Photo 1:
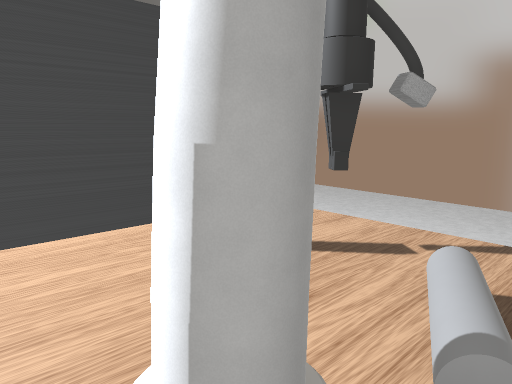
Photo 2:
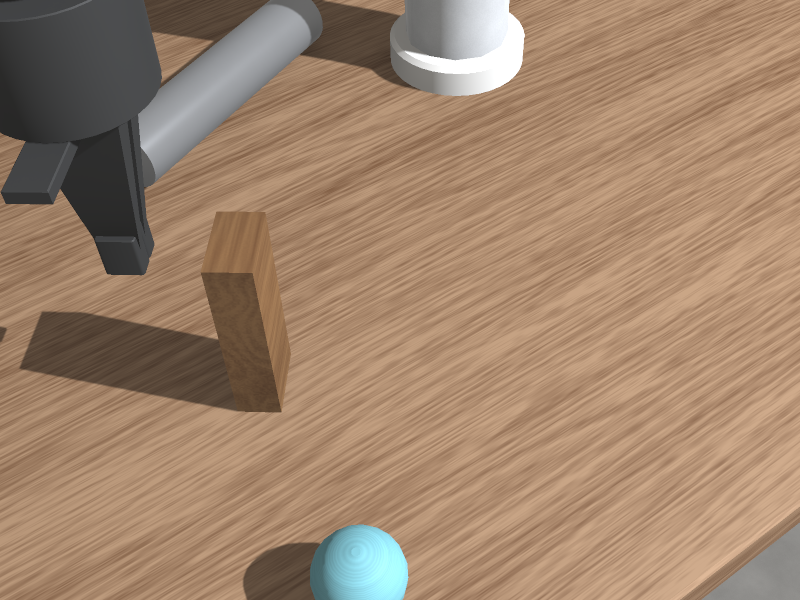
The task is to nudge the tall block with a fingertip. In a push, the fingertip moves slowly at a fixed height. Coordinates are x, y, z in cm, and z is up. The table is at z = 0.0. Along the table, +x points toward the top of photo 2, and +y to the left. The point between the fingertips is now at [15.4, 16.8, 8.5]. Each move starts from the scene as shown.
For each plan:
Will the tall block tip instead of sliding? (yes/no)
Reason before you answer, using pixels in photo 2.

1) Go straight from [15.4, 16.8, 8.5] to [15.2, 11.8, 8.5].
Center of mass: [250, 317]
Path: [131, 258] to [245, 260]
The push is 8.5 cm up, and the edge of the base is 1.1 cm past the center of mass.
Tipping takes table friction over about 0.1, and most tables have more.
Answer: yes

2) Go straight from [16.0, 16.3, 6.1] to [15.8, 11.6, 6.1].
Center of mass: [250, 317]
Path: [157, 286] to [261, 288]
The push is 6.1 cm up, and the edge of the base is 1.1 cm past the center of mass.
Tipping takes table friction over about 0.2, and most tables have more.
Answer: yes
